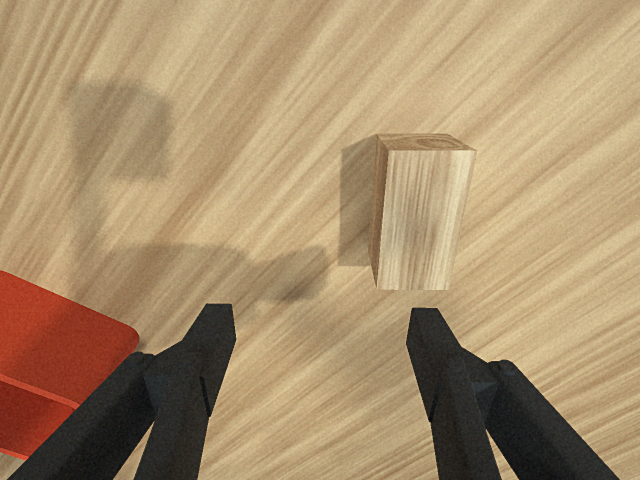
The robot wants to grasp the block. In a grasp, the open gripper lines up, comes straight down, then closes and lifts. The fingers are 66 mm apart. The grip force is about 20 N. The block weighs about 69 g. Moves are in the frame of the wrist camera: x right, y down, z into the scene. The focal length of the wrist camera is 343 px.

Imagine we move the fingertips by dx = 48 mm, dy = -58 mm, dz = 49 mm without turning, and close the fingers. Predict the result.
It's held firmly, and lifts cleanly.

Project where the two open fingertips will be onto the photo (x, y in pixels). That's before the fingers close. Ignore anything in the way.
[350, 190] and [476, 192]

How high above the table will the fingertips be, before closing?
20 mm
